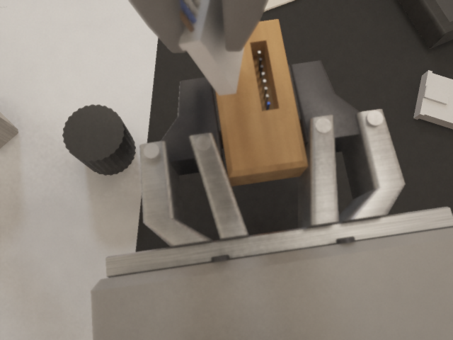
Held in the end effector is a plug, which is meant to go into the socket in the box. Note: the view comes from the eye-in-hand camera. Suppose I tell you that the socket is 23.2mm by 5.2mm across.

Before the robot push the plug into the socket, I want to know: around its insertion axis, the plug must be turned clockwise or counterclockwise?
Counterclockwise
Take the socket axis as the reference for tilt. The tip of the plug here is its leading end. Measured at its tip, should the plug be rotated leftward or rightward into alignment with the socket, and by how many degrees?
Leftward, 22°
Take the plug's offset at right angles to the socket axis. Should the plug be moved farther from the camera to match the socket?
Yes
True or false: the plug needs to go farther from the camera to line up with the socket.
True
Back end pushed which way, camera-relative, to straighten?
Toward the camera.
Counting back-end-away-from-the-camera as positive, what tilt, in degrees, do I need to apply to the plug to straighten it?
-11 degrees
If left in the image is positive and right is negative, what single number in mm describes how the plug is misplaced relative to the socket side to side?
+9 mm
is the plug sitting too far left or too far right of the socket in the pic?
too far left
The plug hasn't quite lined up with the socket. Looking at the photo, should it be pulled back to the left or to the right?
It should be pulled back to the right.
